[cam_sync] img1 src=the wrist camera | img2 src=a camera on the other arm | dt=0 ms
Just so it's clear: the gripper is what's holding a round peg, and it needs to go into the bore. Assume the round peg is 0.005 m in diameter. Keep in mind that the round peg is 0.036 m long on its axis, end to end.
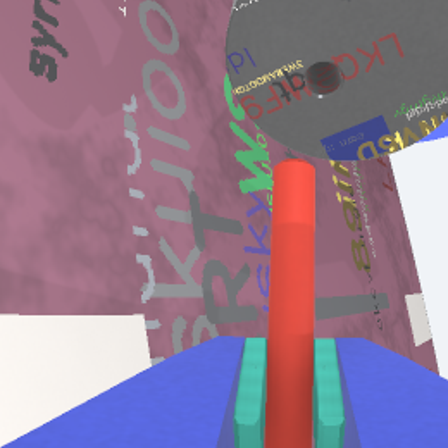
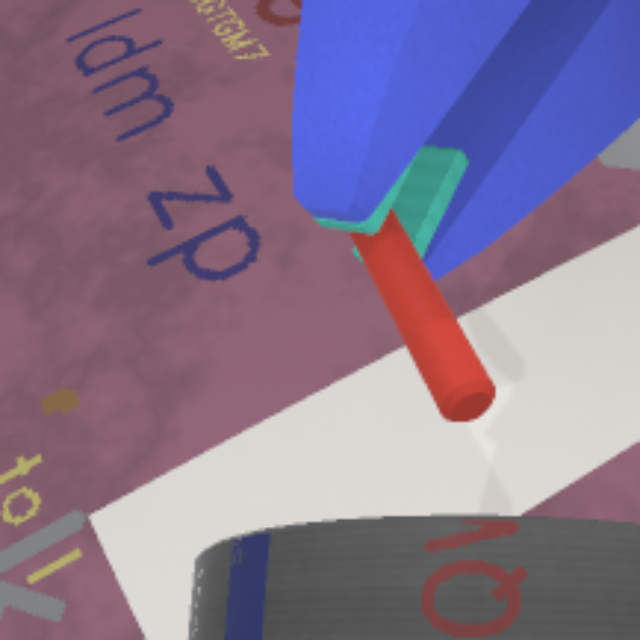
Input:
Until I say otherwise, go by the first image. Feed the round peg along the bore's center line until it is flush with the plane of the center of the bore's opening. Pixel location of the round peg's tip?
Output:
(290, 96)

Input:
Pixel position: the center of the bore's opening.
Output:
(323, 79)

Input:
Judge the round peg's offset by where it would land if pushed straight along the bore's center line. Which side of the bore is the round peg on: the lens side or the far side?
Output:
the far side

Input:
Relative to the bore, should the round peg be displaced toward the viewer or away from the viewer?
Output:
Toward the viewer

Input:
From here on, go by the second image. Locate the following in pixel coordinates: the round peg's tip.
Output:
(471, 407)

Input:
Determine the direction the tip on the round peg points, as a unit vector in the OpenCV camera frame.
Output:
[0.40, 0.71, -0.57]

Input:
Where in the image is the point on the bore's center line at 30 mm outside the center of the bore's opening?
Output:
(478, 233)

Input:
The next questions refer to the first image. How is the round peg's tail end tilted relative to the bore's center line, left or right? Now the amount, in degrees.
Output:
5.5° left

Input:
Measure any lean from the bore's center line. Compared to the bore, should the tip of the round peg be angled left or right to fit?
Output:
Left.

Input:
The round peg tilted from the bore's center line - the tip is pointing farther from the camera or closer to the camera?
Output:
Closer

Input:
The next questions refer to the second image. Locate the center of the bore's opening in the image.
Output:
(471, 600)

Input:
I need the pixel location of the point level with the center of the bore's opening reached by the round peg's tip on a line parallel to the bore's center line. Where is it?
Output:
(467, 611)

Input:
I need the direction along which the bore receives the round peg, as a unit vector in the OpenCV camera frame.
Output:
[-0.02, 0.92, -0.39]

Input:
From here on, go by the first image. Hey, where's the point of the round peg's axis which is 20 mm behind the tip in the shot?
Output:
(290, 332)

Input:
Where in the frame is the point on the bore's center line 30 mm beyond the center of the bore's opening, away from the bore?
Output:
(346, 223)

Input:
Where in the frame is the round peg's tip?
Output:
(294, 164)

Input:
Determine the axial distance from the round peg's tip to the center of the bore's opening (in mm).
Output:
16.7

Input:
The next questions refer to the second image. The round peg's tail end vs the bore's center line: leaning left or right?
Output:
Left

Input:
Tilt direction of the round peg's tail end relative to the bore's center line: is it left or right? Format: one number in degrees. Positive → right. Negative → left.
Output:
-24.4
